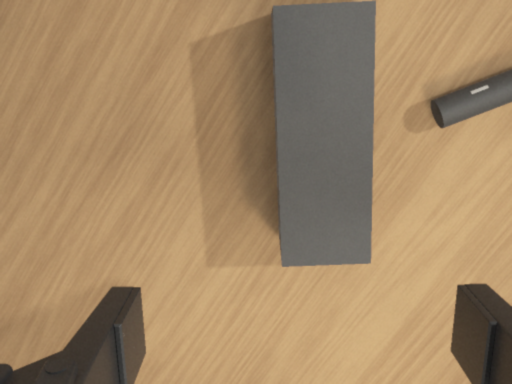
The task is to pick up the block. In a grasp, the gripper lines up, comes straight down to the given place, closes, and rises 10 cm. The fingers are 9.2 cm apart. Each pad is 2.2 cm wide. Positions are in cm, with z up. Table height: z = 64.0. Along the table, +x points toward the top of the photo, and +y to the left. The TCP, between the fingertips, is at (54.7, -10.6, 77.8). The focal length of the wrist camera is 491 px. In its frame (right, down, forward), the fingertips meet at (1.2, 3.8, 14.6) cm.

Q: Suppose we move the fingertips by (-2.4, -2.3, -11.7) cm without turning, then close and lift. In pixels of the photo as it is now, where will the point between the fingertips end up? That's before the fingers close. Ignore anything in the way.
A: (324, 247)

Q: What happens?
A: It's held firmly, and lifts cleanly.

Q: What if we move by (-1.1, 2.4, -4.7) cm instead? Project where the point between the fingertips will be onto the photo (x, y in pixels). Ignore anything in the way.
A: (227, 283)
